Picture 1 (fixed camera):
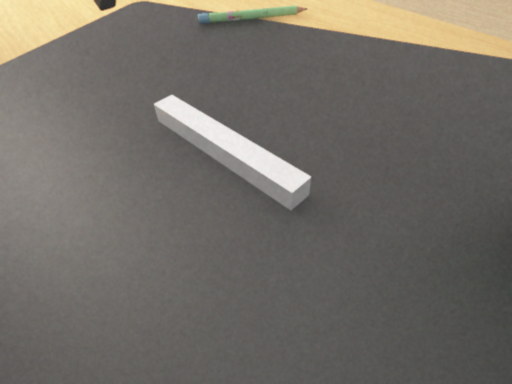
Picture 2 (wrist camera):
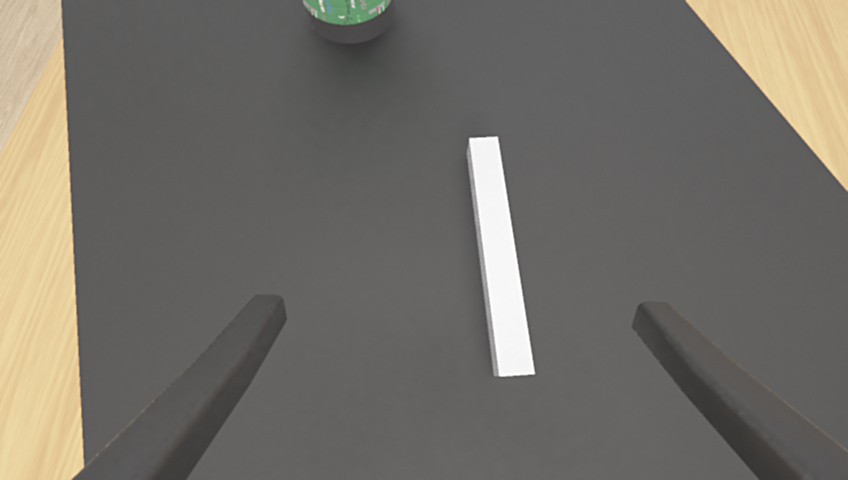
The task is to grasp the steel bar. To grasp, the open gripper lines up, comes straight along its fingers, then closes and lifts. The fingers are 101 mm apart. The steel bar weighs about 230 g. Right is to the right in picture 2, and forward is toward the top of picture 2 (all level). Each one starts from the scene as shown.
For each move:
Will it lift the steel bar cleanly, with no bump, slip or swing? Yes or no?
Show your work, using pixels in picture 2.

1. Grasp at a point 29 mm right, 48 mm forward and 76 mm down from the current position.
Open fingertips: (402, 242) and (593, 244)
Their height above the table: 10 mm
Way in: clear.
The fingers overlap it by 11 mm from their tips.
Width at the pads: 16 mm
Once gripped, the pads press on it head-on.
Weight: about 230 g
Center of mass: (495, 247)
The pads can hold that.
Answer: Yes

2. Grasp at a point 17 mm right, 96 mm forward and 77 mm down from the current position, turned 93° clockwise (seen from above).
Open fingertips: (469, 248) and (472, 94)
Their height above the table: 10 mm
Way in: clear.
The fingers overlap it by 5 mm from their tips.
They only catch its edge, so the first finger pushes it aside.
Answer: No

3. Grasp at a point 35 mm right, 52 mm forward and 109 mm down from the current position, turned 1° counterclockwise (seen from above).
Open fingertips: (416, 255) and (579, 255)
Their height above the table: -22 mm
Way in: a finger hits the table at (411, 295).
Answer: No

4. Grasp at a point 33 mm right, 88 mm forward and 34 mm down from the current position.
Open fingertips: (407, 129) and (629, 132)
Their height above the table: 53 mm
Way in: clear.
Between the pads: nothing. They close 50 mm to the side of it.
Answer: No

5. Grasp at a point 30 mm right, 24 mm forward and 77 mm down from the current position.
Open fingertips: (403, 287) and (602, 290)
Their height above the table: 10 mm
Way in: clear.
The fingers overlap it by 11 mm from their tips.
Width at the pads: 16 mm
Once gripped, the pads press on it about 5° from head-on.
Weight: about 230 g
Center of mass: (495, 247)
The pads can hold that.
Answer: Yes
